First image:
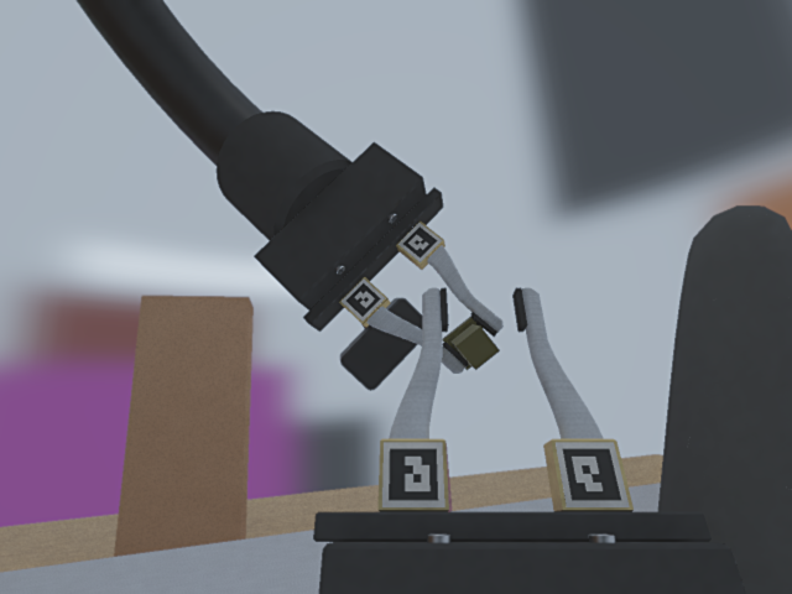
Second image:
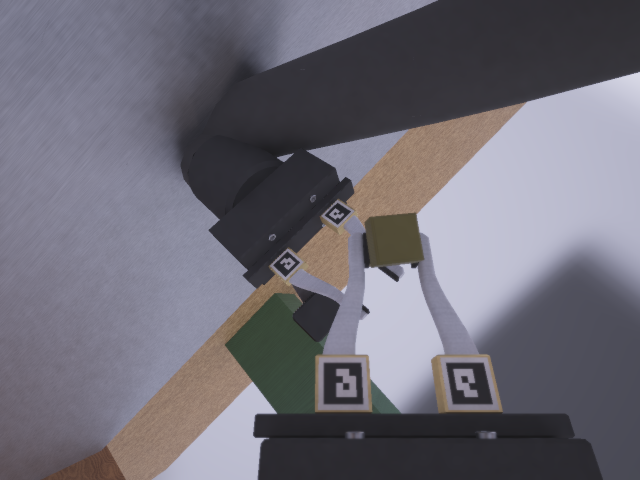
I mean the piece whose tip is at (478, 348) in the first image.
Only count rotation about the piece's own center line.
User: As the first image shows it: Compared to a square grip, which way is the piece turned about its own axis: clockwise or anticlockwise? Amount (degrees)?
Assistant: 7.2° clockwise
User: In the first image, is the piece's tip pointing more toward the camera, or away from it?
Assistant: toward
